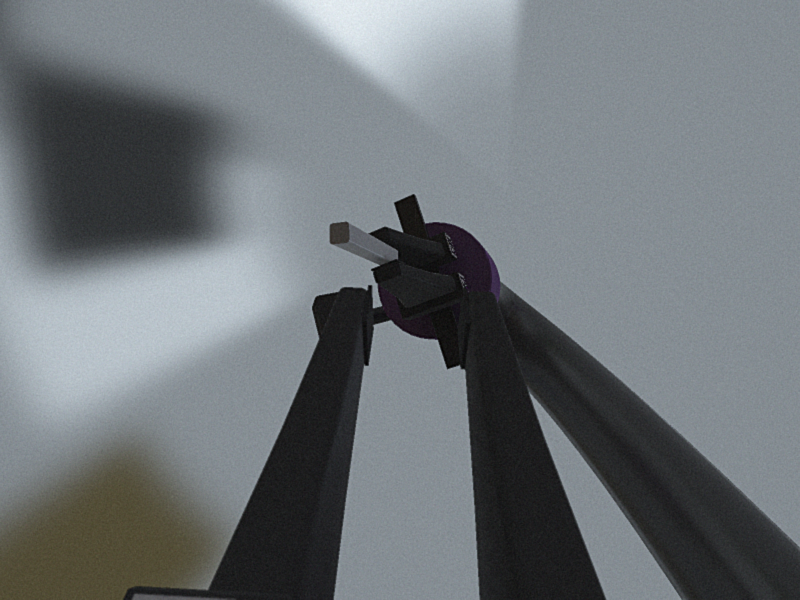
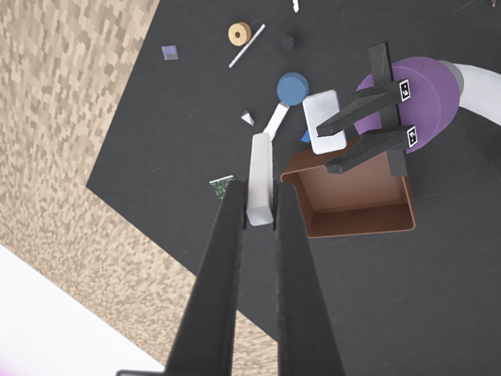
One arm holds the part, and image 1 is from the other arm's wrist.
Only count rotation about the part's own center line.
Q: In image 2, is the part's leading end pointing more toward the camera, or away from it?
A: away
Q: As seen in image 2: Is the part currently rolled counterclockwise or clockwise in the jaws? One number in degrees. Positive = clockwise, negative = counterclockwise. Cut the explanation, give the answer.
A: -16
